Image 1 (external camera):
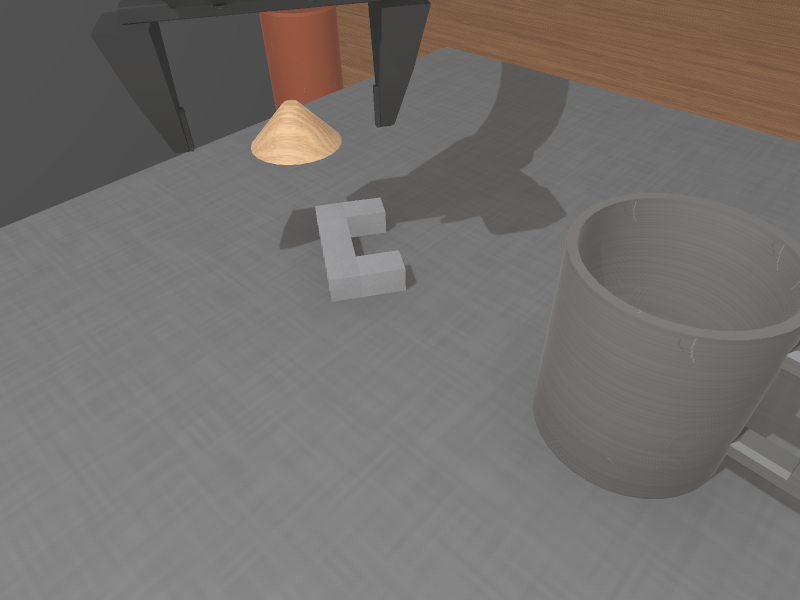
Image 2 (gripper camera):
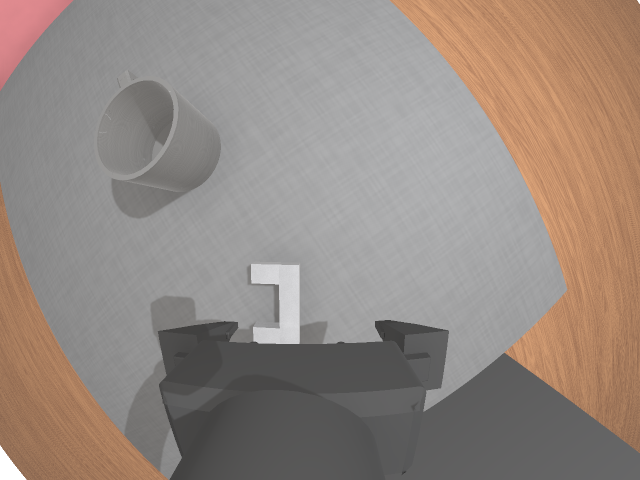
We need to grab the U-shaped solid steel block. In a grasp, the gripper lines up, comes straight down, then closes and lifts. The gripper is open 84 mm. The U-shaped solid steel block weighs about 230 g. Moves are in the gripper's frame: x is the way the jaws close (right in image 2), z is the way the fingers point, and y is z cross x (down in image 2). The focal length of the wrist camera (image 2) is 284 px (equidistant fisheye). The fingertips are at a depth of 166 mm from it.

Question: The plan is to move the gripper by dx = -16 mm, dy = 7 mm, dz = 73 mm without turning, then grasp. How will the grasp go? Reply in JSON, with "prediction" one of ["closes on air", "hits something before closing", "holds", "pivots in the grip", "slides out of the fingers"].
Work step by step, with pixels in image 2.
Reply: Open fingertips: (244, 303) and (340, 303)
Their height above the table: 8 mm
Way in: clear.
The fingers overlap it by 7 mm from their tips.
Width at the pads: 16 mm
Once gripped, the pads press on it head-on.
Weight: about 230 g
Center of mass: (280, 304), 9 mm horizontally from the middle of where it's gripped
The pads can hold that.
Answer: {"prediction": "holds"}

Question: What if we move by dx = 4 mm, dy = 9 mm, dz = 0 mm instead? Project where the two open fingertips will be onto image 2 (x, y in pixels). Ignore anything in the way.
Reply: (245, 337) and (380, 336)

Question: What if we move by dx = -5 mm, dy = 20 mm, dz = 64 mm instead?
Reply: (254, 321) and (354, 320)

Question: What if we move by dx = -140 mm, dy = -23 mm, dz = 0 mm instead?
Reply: (77, 281) and (157, 286)

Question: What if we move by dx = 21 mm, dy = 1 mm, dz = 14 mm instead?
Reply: (274, 319) and (401, 315)

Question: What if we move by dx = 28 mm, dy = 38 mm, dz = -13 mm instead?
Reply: (283, 389) and (419, 382)

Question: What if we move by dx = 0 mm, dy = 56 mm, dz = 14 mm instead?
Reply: (251, 388) and (368, 388)

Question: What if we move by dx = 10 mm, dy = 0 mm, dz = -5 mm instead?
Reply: (252, 328) and (392, 325)
